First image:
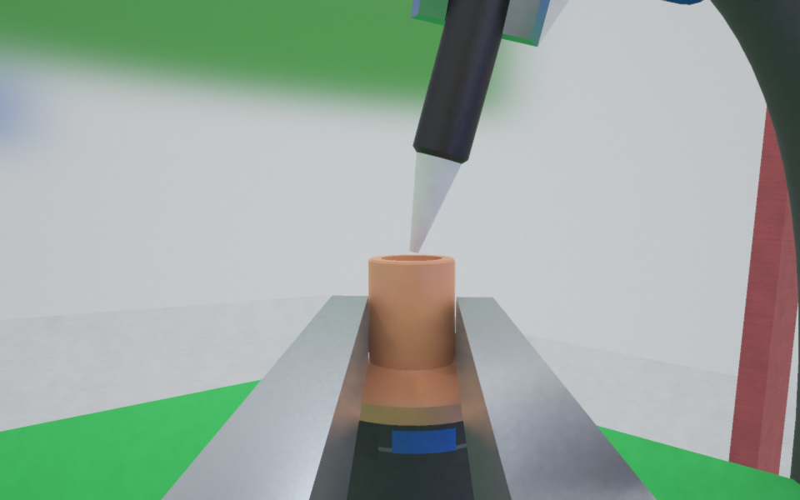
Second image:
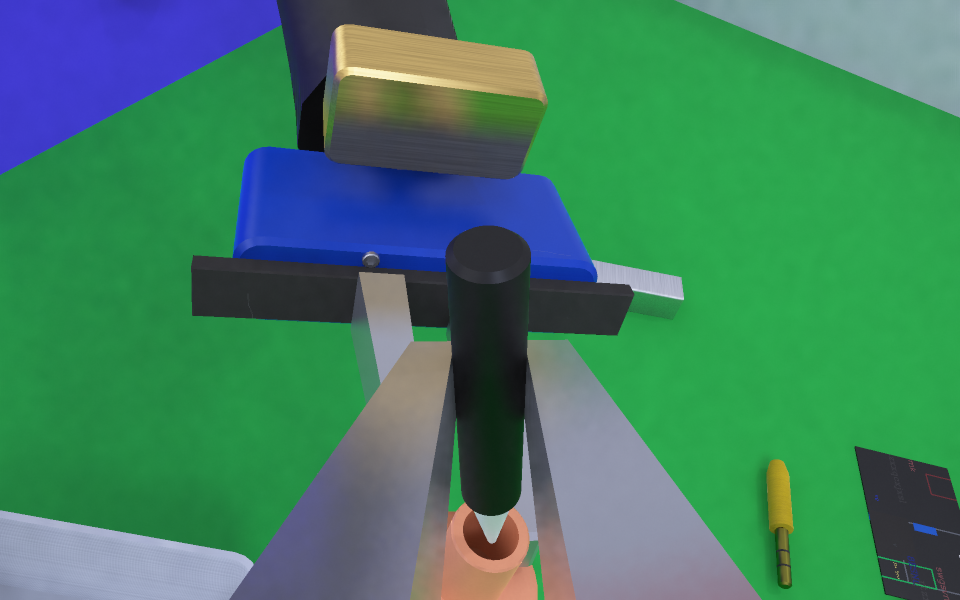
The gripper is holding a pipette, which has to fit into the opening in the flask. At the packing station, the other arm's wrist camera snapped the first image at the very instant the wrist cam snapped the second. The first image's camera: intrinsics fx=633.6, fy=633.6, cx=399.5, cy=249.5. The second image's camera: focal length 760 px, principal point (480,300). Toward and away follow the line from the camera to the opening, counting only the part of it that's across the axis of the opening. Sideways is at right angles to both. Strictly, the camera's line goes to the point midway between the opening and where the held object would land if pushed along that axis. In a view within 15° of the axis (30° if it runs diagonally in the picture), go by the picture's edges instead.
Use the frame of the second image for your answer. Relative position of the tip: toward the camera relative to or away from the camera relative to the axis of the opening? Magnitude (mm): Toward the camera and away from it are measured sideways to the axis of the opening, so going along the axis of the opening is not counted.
toward, 1.8 mm
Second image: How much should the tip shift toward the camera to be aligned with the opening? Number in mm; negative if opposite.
-1.8
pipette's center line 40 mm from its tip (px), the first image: (471,37)
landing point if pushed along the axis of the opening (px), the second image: (490,541)
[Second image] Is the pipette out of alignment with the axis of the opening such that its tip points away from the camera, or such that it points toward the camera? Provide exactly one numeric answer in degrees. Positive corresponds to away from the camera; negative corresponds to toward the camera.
7
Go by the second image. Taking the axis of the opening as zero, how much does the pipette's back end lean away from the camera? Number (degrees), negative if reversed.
-7
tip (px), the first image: (413,251)
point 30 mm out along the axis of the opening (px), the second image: (536,449)
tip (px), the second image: (491,539)
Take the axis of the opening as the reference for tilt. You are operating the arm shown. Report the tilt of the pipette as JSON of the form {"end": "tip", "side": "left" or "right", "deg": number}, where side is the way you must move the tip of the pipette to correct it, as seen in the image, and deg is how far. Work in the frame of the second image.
{"end": "tip", "side": "left", "deg": 13}
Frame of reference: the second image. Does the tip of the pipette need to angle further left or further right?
Further left
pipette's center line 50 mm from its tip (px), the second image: (489,377)
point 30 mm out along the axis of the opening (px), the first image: (411,92)
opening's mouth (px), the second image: (491,532)
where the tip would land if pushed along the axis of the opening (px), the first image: (413,257)
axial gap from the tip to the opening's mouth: 1.0 mm
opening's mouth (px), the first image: (411,258)
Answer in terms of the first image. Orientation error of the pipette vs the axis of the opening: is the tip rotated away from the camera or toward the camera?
away
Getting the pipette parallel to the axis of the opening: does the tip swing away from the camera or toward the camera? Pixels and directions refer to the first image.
toward
